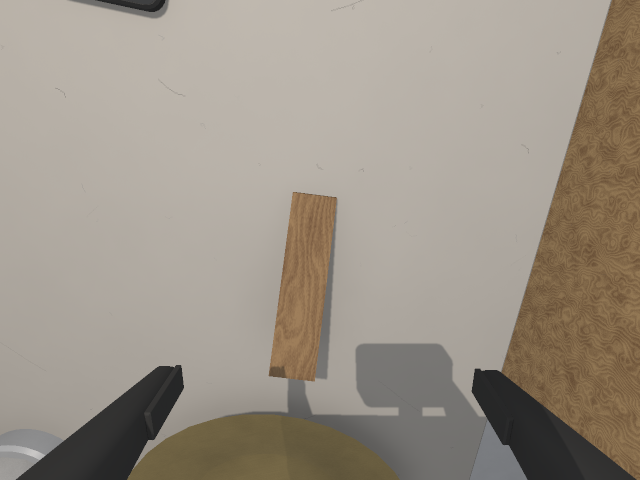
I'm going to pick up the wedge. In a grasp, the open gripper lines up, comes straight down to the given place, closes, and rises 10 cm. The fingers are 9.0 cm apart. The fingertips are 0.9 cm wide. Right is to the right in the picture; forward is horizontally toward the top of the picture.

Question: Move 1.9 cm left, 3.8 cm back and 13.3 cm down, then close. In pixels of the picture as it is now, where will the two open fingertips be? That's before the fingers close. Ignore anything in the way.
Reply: (235, 300) and (363, 301)

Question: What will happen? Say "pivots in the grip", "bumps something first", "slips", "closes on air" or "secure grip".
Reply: secure grip

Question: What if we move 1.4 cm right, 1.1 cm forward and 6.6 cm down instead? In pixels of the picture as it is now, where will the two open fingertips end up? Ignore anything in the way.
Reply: (263, 269) and (449, 270)

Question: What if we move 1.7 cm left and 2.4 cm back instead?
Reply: (139, 436) and (411, 440)

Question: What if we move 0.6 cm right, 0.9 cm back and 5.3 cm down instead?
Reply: (241, 319) and (436, 321)

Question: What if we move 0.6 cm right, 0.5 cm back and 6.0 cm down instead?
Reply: (246, 304) and (433, 306)

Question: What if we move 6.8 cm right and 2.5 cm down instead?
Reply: (388, 335) and (629, 338)

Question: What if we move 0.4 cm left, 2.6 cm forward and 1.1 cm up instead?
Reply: (141, 316) and (485, 319)

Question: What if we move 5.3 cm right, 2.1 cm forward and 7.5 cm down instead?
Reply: (342, 244) and (523, 245)
